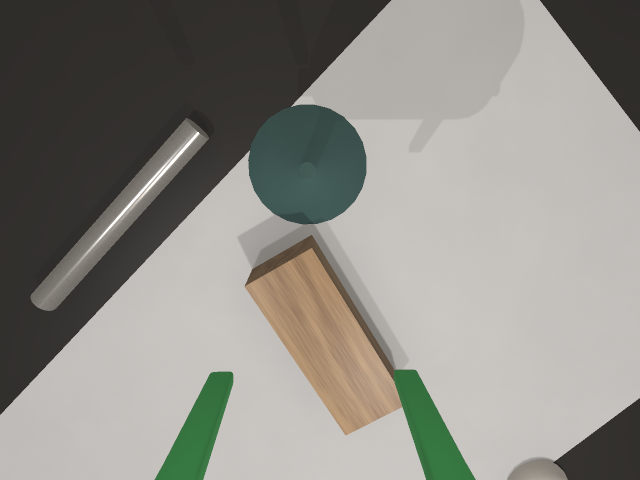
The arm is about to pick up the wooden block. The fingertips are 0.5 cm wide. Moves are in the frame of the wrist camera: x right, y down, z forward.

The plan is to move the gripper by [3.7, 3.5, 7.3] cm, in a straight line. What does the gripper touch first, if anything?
Nothing

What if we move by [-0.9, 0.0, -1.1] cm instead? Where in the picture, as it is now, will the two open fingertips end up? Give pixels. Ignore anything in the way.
[192, 391] and [368, 388]

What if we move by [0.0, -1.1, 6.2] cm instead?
[262, 307] and [369, 306]

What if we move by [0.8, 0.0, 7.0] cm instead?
[281, 328] and [383, 327]

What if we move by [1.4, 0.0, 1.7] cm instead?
[284, 360] and [425, 359]

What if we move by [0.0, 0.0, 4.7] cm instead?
[257, 339] and [373, 338]

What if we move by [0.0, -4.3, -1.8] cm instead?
[218, 234] and [406, 233]

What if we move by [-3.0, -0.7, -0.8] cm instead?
[123, 362] and [294, 360]

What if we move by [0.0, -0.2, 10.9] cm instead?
[273, 309] and [359, 308]
